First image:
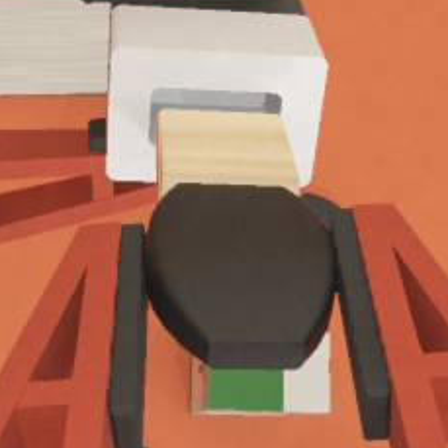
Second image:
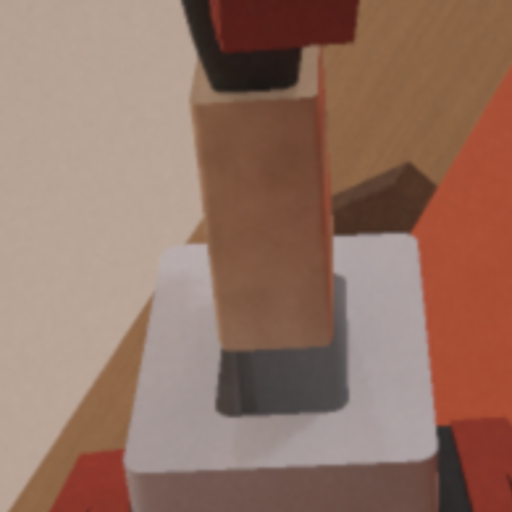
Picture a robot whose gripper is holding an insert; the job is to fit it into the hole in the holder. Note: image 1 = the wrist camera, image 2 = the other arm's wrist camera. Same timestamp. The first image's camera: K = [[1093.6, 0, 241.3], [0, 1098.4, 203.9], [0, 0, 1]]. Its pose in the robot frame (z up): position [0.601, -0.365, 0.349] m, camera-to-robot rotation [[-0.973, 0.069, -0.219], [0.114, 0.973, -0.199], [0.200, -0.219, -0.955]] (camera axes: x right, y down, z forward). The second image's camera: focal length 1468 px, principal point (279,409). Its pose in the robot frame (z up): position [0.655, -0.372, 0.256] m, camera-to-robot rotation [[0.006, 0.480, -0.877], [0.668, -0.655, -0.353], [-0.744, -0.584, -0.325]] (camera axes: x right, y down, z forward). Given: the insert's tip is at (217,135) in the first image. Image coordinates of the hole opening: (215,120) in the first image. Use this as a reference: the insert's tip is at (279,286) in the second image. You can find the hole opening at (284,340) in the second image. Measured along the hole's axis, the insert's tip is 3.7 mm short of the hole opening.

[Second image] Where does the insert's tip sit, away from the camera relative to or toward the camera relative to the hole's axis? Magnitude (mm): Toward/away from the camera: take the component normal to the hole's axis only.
0.0 mm
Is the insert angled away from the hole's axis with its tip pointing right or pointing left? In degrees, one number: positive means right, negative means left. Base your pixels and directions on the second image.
0
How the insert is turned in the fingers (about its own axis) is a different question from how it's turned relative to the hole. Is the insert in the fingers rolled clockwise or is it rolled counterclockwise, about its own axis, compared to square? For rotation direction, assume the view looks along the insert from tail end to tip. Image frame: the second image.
Clockwise
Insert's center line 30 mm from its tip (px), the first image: (245,293)
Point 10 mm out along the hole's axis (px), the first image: (222,162)
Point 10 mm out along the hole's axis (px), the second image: (271,188)
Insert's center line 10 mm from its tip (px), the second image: (265,126)
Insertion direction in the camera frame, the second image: [0.08, 0.81, 0.58]
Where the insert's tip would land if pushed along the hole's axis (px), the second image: (284,340)
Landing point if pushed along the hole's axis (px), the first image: (215,120)
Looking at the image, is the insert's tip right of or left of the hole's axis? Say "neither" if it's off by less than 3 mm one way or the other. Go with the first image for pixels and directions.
neither
